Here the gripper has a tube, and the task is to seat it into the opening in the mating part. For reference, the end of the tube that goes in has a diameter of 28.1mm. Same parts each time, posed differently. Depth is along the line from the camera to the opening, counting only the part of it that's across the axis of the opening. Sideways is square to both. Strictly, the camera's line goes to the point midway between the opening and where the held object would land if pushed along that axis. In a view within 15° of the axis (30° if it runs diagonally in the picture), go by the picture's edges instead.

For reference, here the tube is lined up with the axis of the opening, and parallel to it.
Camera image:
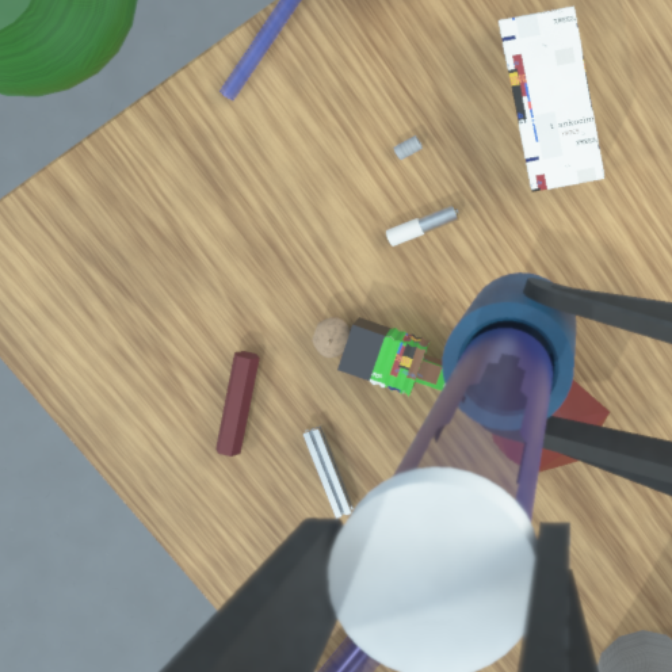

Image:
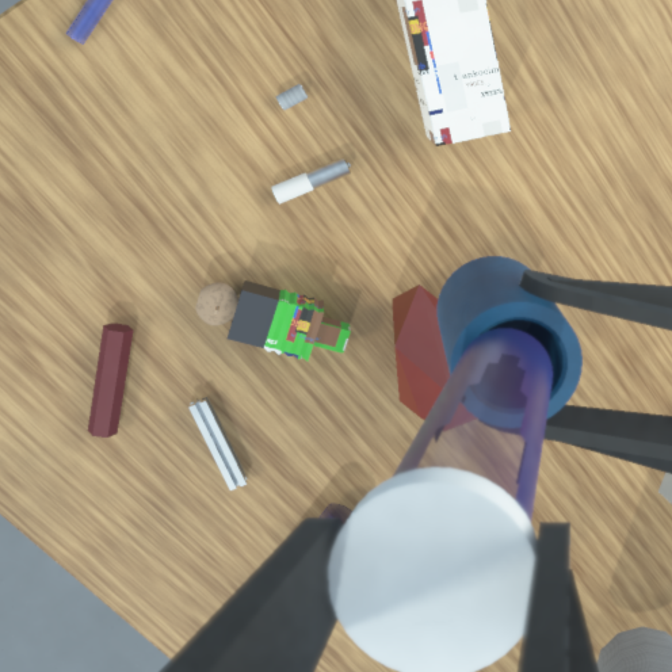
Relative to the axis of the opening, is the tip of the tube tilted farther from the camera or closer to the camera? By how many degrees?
farther, 10.1 degrees

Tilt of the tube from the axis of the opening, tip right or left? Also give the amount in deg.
right, 10.0 degrees
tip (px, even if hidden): (505, 373)
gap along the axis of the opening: 3.8 mm

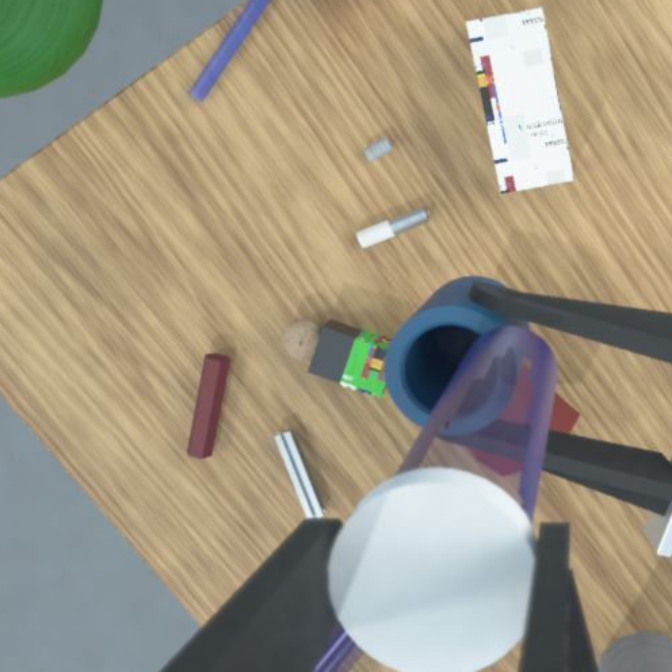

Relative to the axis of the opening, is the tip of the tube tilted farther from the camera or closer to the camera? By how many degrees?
closer, 0.6 degrees

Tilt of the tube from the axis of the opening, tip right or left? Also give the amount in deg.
right, 0.5 degrees

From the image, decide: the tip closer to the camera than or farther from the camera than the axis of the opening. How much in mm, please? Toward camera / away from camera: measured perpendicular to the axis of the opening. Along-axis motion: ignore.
closer, 9.4 mm
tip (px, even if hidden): (511, 370)
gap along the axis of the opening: 5.3 mm

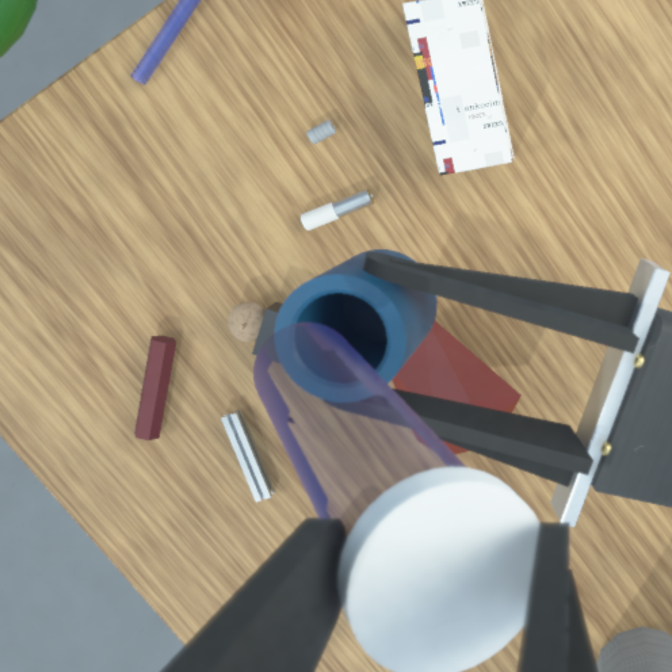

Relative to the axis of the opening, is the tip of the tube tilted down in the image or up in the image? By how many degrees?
up, 1.9 degrees

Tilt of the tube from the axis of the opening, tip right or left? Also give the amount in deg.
left, 27.1 degrees

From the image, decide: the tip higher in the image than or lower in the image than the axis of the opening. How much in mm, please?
lower, 3.6 mm
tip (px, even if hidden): (304, 369)
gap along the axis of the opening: 23.2 mm

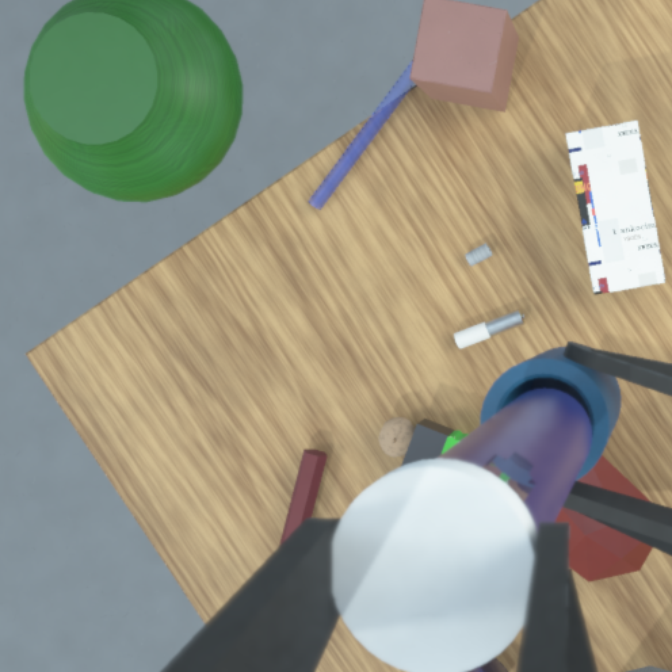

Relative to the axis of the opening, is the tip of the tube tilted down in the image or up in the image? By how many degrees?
up, 0.6 degrees

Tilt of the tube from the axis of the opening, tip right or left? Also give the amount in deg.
left, 0.1 degrees

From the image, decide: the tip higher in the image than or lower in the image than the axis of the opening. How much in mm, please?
lower, 1.8 mm
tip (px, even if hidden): (546, 434)

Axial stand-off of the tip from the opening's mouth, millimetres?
Can't tell exactly when looking along the axis: probably 0 to 24 mm. A side view would help.
